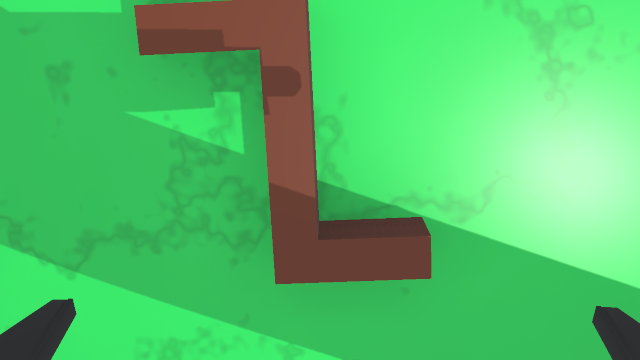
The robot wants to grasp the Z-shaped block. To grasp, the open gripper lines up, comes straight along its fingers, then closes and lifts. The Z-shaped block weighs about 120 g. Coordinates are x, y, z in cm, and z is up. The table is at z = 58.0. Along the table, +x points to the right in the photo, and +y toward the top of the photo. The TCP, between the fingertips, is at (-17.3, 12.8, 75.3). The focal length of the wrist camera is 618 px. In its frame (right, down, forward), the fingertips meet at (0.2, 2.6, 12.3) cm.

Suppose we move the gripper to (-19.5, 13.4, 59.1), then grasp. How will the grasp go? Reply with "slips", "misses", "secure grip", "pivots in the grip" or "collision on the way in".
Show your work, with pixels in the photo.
Open fingertips: (171, 141) and (398, 143)
Their height above the table: 1.1 cm
Way in: clear.
The fingers overlap it by 1.9 cm from their tips.
Width at the pads: 1.9 cm
Once gripped, the pads press on it head-on.
Weight: about 120 g
Center of mass: (291, 142)
The pads can hold that.
Answer: secure grip
